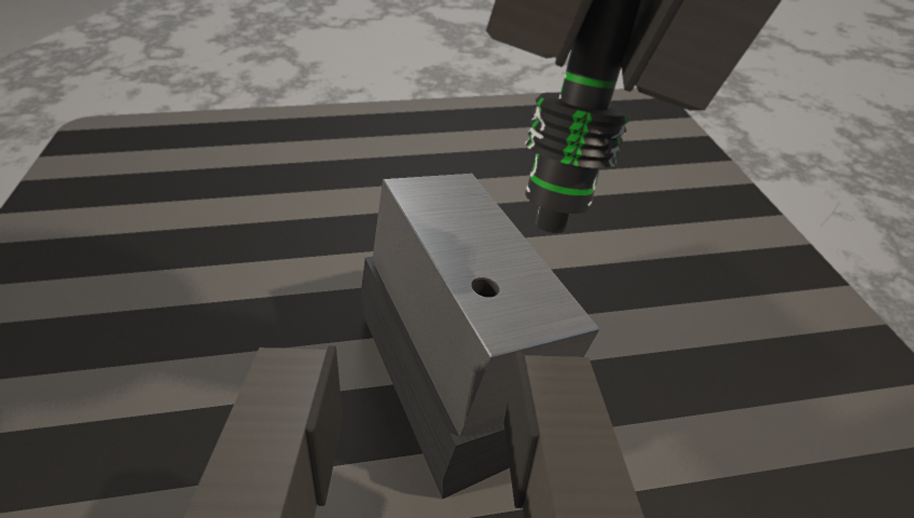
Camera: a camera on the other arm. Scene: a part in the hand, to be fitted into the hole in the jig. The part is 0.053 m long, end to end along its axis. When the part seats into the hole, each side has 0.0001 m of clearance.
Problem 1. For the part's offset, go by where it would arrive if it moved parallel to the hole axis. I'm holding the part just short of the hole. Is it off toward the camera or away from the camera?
It's off toward the camera.
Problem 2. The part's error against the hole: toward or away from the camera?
Toward
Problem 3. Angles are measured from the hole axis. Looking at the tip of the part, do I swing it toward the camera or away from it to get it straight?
Away
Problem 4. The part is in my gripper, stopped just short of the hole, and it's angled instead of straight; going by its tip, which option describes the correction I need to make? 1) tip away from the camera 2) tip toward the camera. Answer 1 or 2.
1
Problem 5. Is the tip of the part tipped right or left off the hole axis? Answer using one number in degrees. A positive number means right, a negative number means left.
6
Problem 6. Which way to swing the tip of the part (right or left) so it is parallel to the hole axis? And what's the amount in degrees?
Left, 6 degrees
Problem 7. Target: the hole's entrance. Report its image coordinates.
[485, 287]
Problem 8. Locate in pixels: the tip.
[550, 226]
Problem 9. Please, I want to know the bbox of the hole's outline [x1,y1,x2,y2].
[472, 278, 498, 296]
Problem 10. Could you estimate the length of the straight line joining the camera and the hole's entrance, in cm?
13.8 cm
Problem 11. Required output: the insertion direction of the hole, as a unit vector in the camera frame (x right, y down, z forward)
[-0.20, 0.74, 0.64]
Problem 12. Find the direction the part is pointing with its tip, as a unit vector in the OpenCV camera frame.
[-0.16, 0.86, 0.49]
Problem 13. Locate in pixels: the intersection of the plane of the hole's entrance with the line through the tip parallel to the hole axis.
[517, 306]
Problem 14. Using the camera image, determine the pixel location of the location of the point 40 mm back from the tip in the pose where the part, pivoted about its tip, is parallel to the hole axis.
[621, 49]
